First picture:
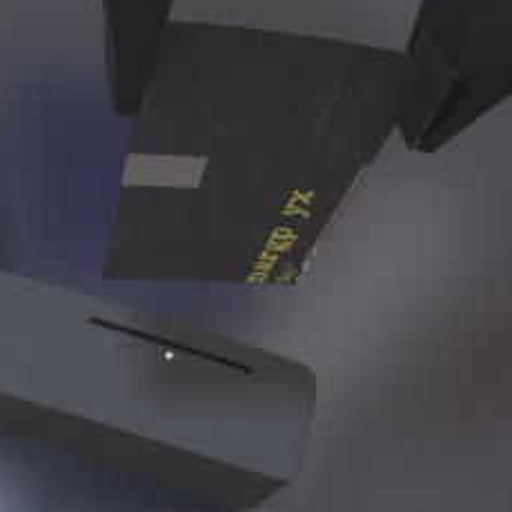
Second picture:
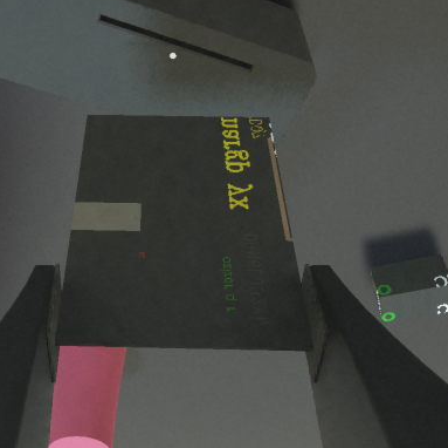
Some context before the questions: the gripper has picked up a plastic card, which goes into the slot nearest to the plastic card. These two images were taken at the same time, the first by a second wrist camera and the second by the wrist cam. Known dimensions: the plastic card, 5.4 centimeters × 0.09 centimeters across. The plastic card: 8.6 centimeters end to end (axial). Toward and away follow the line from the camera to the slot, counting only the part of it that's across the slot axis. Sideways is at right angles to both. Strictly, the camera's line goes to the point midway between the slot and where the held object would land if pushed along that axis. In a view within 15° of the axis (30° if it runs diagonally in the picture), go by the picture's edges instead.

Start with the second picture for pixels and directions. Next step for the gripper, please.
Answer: Turn the plastic card 19° clockwise, as seen from its rear end. Shift the plastic card 1.2 mm toward the viewer. Then slide it straight in.
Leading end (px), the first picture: (201, 279)
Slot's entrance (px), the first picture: (172, 343)
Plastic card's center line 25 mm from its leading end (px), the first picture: (224, 227)
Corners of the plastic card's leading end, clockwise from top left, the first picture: (107, 276), (288, 282), (289, 285), (107, 279)
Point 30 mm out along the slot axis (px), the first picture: (192, 298)
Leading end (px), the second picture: (178, 116)
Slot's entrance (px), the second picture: (177, 43)
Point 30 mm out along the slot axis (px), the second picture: (178, 91)
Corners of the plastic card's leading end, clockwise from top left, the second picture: (92, 114), (264, 116), (264, 119), (92, 116)
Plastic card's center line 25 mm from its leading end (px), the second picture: (179, 168)
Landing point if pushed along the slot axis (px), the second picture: (176, 47)
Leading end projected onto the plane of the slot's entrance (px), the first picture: (171, 347)
